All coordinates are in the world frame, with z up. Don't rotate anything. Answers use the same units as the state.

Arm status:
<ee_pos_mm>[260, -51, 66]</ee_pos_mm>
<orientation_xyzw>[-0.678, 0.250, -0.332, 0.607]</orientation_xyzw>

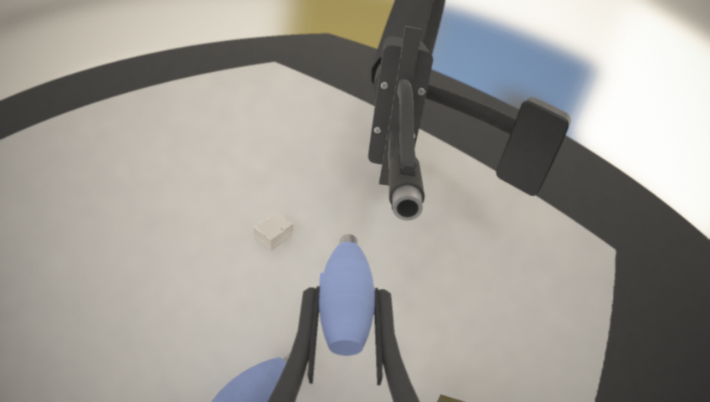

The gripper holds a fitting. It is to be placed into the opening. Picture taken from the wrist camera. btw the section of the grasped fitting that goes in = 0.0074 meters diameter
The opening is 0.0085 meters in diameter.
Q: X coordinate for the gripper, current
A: 260
